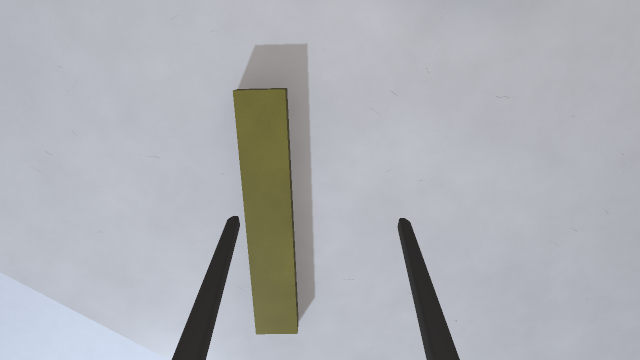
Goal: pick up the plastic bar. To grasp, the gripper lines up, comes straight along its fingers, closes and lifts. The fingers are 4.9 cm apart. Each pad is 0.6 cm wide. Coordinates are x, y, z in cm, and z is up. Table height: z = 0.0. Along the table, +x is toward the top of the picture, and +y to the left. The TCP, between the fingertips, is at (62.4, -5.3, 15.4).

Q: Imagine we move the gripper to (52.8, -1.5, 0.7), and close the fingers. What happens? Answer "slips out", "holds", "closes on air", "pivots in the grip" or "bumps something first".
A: holds
